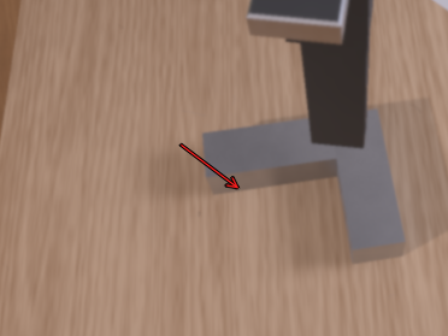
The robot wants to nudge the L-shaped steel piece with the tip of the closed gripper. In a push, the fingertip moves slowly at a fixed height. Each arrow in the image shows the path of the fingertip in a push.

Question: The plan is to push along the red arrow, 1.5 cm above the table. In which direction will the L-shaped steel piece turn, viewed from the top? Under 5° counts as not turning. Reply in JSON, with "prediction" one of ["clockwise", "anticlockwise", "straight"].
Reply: {"prediction": "anticlockwise"}
